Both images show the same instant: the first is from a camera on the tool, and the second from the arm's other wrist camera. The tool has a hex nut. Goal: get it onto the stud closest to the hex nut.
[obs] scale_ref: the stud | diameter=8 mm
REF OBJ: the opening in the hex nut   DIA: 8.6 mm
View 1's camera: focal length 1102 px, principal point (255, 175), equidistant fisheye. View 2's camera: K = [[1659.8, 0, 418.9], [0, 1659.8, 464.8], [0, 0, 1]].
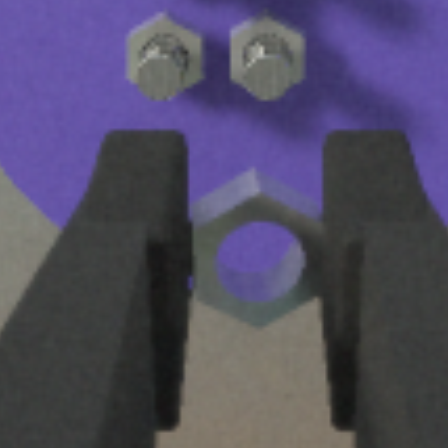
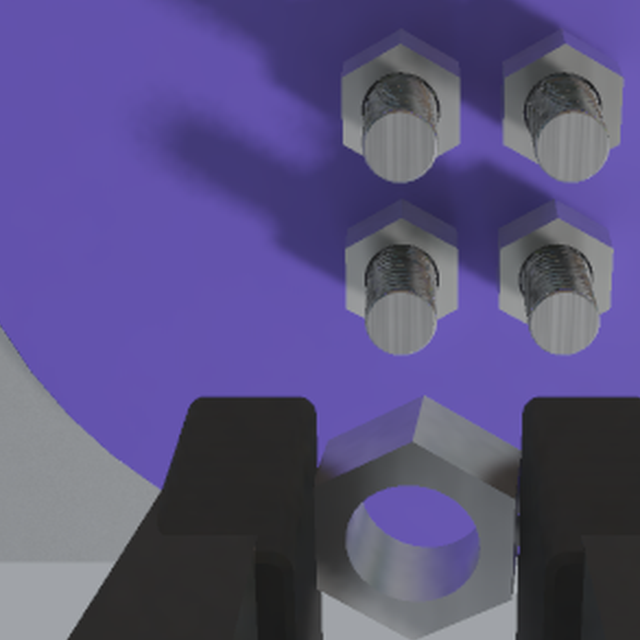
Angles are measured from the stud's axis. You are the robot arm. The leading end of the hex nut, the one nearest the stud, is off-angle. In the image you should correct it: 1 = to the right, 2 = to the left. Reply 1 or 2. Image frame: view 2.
2
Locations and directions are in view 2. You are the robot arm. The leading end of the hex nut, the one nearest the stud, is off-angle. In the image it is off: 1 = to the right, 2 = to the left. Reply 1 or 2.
1
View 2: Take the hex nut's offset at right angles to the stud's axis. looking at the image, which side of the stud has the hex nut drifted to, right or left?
right
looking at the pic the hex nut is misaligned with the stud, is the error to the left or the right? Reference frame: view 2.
to the right
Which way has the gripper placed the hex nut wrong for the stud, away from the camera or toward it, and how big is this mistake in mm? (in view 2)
Away from the camera, 2.1 mm.
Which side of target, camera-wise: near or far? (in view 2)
Far.
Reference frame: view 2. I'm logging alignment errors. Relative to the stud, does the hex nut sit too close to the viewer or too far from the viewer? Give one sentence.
It sits too far from the viewer.
